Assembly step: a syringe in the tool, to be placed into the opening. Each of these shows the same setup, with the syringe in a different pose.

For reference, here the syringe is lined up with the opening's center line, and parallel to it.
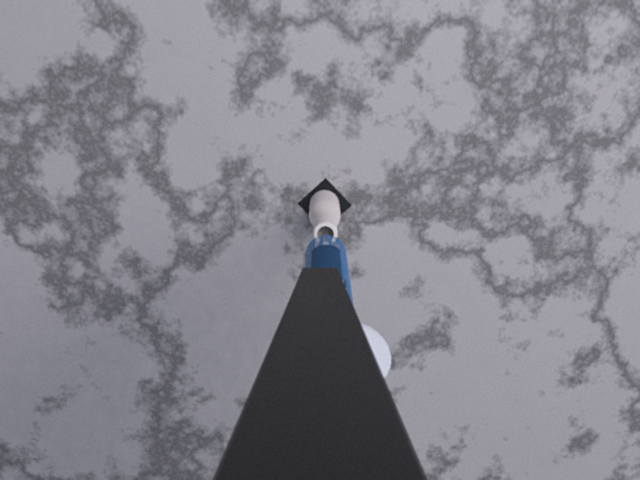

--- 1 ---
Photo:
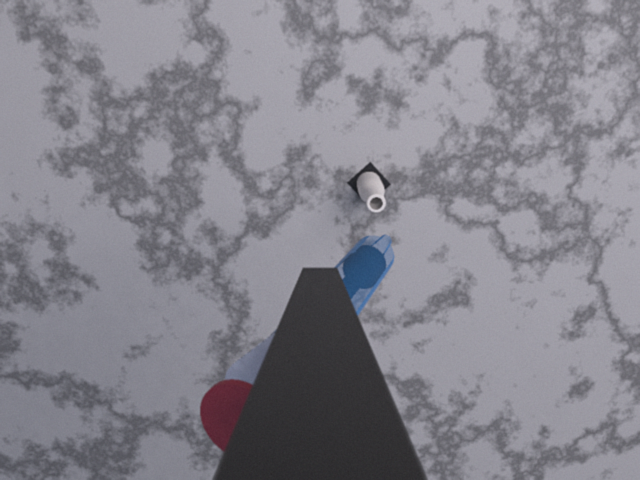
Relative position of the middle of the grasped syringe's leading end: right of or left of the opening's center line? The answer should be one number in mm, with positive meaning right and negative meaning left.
-3.1

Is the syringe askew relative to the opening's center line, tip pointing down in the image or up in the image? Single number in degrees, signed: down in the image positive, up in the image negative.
-1

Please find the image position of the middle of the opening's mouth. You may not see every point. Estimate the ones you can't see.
(376, 203)

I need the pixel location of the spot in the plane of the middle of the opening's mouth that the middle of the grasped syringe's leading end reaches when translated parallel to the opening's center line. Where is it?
(369, 195)

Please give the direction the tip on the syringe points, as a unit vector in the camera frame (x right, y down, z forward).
[0.35, -0.31, 0.88]

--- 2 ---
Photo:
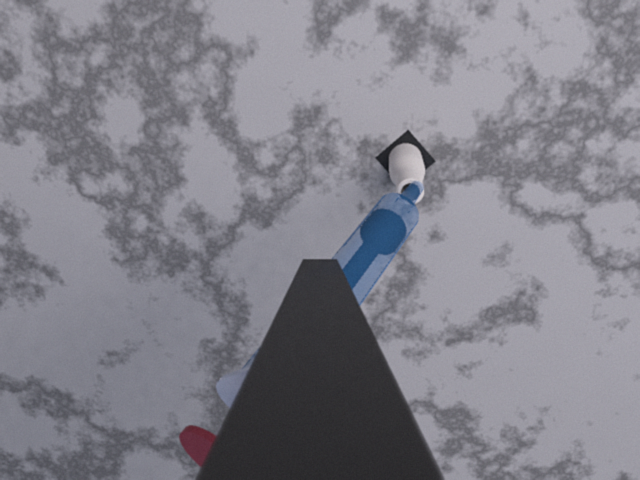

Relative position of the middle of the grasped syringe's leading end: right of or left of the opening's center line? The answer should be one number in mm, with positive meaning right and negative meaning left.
2.4

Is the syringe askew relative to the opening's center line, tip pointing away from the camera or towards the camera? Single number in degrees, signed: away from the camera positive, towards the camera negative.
-12

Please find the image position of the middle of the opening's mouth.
(410, 192)

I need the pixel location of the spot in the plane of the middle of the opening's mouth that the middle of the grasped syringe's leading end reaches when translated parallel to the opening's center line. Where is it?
(416, 184)

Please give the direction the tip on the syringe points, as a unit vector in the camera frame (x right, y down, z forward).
[0.50, -0.57, 0.65]

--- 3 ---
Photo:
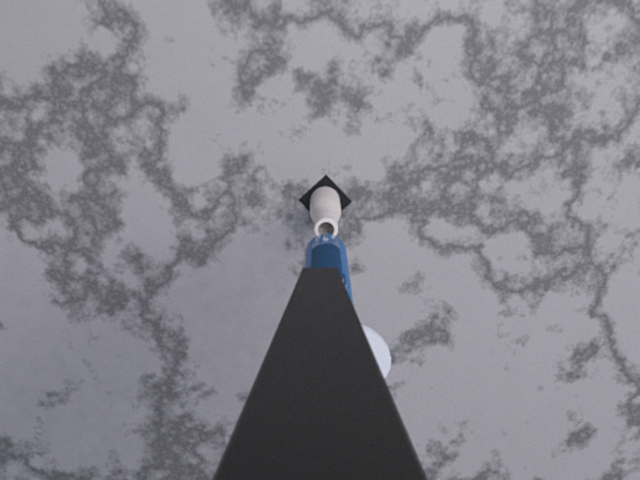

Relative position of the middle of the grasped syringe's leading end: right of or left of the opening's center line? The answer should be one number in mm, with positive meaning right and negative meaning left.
-0.2

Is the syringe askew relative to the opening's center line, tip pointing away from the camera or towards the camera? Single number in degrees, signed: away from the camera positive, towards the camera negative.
0

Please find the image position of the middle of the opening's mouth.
(326, 229)

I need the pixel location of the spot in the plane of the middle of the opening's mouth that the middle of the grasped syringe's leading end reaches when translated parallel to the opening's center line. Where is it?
(325, 230)

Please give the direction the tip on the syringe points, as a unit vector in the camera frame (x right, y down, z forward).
[0.00, -0.32, 0.95]

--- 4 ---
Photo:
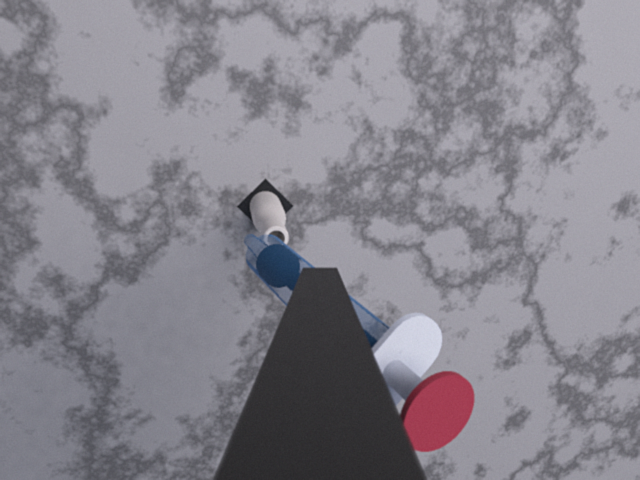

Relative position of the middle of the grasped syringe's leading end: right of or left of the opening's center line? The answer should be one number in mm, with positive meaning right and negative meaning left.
-8.6

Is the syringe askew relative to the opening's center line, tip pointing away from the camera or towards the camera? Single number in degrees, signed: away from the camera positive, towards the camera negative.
-4

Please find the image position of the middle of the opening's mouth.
(276, 238)

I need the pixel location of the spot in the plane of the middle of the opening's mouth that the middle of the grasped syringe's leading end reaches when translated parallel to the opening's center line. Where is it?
(249, 239)

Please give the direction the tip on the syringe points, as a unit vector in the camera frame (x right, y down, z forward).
[-0.44, -0.30, 0.84]

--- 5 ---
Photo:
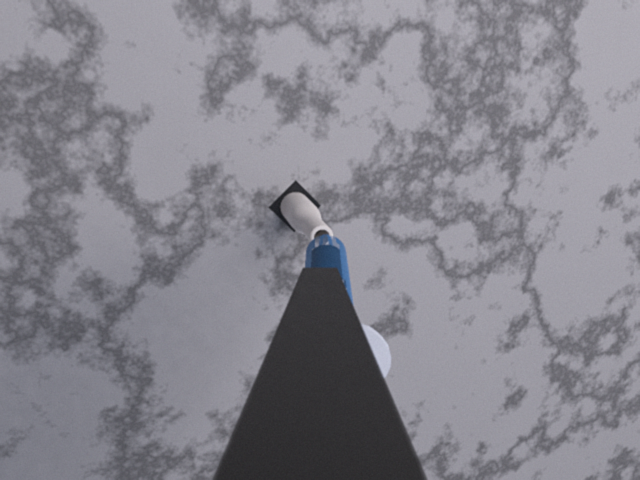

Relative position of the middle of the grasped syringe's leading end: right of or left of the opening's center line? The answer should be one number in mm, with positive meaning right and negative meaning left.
-1.1

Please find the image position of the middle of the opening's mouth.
(321, 237)

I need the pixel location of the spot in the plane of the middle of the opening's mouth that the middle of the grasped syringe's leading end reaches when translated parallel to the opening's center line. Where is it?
(318, 232)

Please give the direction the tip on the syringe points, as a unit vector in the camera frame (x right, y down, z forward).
[0.00, -0.31, 0.95]

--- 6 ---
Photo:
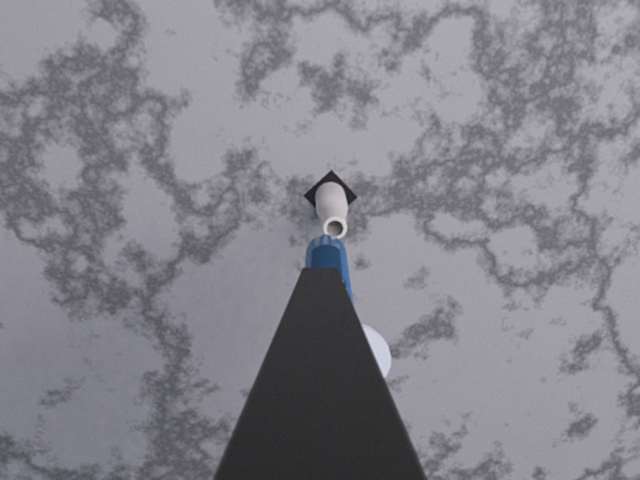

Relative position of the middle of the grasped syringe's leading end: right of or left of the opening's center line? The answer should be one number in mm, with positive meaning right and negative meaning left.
-3.7

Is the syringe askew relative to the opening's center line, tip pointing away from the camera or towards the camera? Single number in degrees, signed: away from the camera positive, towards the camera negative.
2

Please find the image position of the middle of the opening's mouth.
(334, 228)

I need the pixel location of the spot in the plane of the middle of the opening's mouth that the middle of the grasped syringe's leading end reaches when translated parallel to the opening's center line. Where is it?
(325, 233)

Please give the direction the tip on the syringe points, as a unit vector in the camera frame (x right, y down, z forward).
[0.00, -0.31, 0.95]

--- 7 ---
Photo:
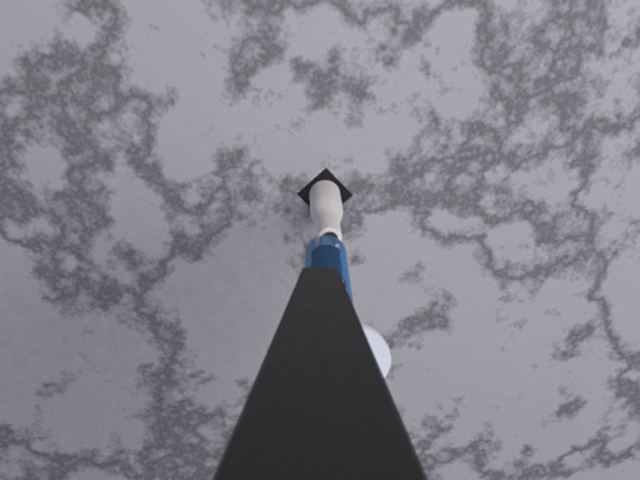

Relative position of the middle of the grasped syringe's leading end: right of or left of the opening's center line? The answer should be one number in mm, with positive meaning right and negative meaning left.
-1.4

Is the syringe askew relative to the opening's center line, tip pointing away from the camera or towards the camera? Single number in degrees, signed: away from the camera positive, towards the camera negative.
8

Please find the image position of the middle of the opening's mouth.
(329, 239)

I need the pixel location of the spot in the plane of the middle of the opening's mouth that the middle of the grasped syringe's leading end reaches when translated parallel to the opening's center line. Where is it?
(325, 239)

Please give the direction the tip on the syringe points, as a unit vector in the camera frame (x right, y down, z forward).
[0.00, -0.31, 0.95]
